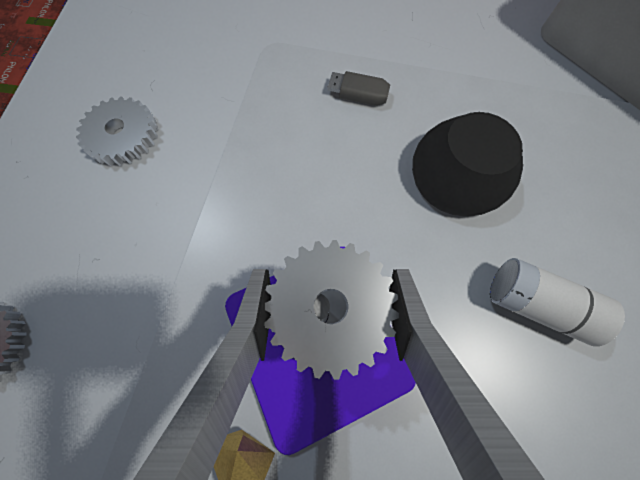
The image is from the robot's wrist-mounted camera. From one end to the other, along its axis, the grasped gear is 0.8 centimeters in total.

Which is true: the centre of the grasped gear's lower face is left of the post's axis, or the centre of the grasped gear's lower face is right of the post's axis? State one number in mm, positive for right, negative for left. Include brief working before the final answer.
Bottom at (330, 306), post at (316, 306)
Gap along the axis ≈ 9.2 mm
Pushed straight on, it lands at (329, 309)
Its miss has a component of 13.0 px right
Scale that way ≈ 2.49 px/mm
Offset = 13.0 / 2.49 = 5.2 mm
Answer: 5.2
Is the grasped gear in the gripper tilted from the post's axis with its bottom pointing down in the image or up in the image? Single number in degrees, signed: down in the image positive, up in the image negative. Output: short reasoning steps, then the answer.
Bottom at (330, 306)
10 mm back along its center line: (331, 306)
If it were straight, that would be at (331, 303)
The difference has a component of 2.7 px down in the image
At about 2.96 px/mm, that's 2.7 / 2.96 = 0.9 mm
Its rear end leans asin(0.9 / 10) = 5° that way, so its bottom points up in the image
Answer: -5
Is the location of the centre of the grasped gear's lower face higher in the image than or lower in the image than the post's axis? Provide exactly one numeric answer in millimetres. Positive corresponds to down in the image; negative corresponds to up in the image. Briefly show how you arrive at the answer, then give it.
Bottom at (330, 306), post at (316, 306)
Gap along the axis ≈ 9.2 mm
Pushed straight on, it lands at (329, 309)
Its miss has a component of 2.8 px down in the image
Scale that way ≈ 2.53 px/mm
Offset = 2.8 / 2.53 = 1.1 mm
Answer: 1.1
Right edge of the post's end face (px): (330, 306)
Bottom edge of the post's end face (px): (316, 320)
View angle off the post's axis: 7°
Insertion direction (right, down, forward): [0.00, 0.32, 0.95]
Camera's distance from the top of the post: 12.9 cm
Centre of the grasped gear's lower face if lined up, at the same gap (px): (316, 303)
